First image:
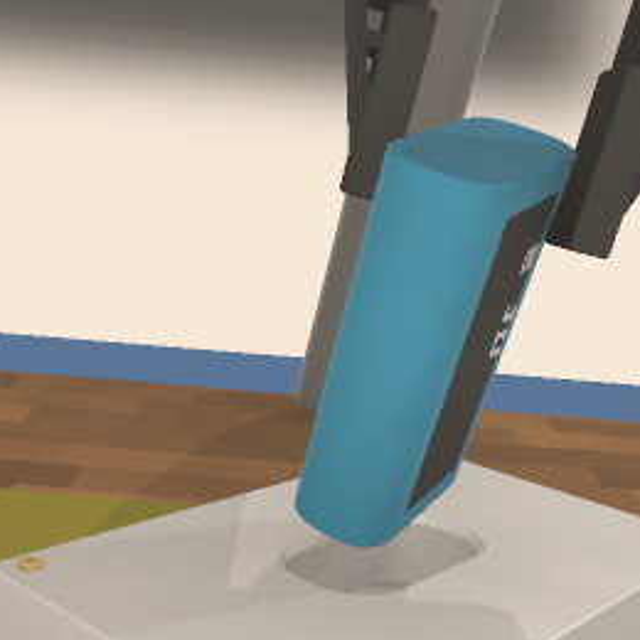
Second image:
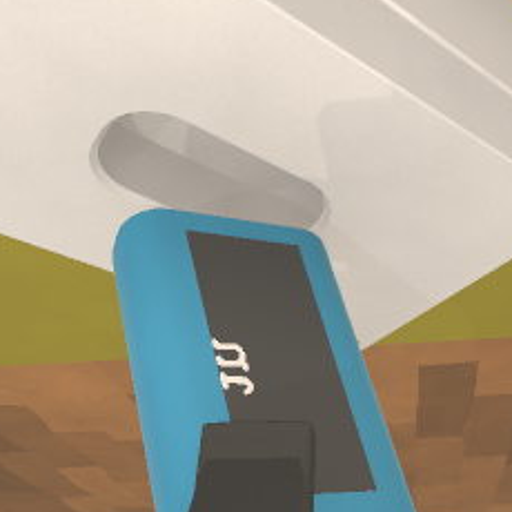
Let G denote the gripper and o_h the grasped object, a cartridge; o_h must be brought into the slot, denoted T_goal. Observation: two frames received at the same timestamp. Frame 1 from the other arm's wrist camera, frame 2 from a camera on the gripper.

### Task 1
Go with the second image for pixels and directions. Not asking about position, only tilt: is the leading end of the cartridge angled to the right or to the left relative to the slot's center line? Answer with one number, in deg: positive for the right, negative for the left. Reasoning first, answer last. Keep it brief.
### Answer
Leading end at (223, 255)
30 mm back along its center line: (257, 386)
If it were straight, that would be at (218, 403)
The difference has a component of 37.7 px to the right
At about 5.92 px/mm, that's 37.7 / 5.92 = 6.4 mm
Its tail end leans asin(6.4 / 30) = 12° that way, so its leading end points to the left
Answer: -12
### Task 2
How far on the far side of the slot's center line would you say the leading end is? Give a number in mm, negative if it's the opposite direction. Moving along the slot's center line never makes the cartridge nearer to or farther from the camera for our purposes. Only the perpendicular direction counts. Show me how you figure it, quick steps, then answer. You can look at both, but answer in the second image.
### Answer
The second image: leading end at (223, 255), slot at (216, 191)
The first image: leading end at (377, 489), slot at (385, 550)
Let g be the gap along the axis, d the offset away from the second image's camera, and s the offset to the right in the second image
s ≈ 1.6 mm
In the second image it looks 11.1 mm out along the axis: 0.78 g + 0.63 d = 11.1
In the first image it looks -3.0 mm across the axis (right is positive): -0.99 d - 0.11 s = -3.0
Solving: g = 11.9 mm, d = 2.9 mm
Answer: +2.9
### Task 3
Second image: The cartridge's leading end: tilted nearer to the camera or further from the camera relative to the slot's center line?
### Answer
further
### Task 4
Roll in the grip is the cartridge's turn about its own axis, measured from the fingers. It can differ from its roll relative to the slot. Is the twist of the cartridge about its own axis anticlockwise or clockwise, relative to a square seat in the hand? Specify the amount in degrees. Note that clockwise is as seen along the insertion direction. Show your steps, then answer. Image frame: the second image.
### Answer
Across its leading end, its midline runs from (116, 242) to (316, 267)
Square in the fingers, that would run from (121, 281) to (323, 230)
So it's rolled about 29° clockwise
Answer: clockwise, 29°
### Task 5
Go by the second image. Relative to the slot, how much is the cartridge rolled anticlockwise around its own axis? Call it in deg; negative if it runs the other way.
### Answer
+12
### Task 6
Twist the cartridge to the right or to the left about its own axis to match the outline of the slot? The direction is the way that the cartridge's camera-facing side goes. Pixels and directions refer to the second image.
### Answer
right
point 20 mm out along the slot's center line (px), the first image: (400, 447)
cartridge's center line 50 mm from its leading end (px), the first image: (464, 220)
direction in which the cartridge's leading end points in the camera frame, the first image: [-0.18, 0.77, 0.62]
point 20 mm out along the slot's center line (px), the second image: (213, 283)
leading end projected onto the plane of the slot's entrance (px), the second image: (225, 202)
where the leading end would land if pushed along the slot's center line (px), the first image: (369, 550)
